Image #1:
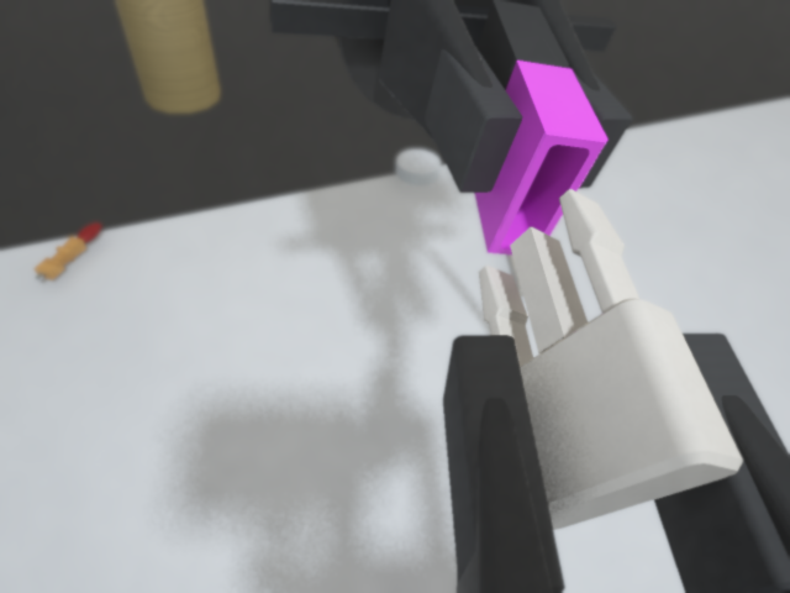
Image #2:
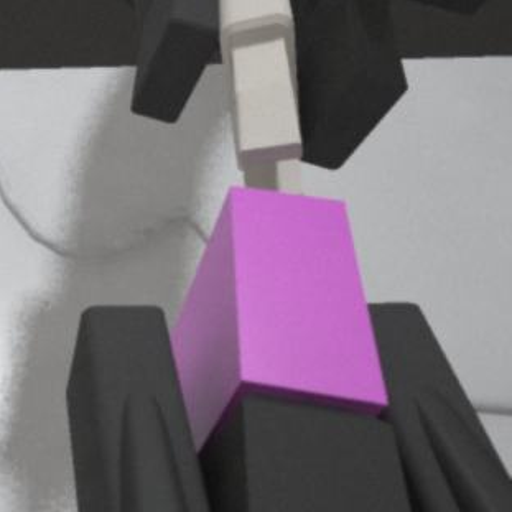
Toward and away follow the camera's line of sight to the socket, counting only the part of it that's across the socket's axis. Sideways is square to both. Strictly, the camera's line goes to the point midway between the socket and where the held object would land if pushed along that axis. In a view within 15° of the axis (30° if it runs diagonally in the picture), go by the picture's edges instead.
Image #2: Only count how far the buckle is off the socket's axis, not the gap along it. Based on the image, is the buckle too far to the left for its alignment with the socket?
No
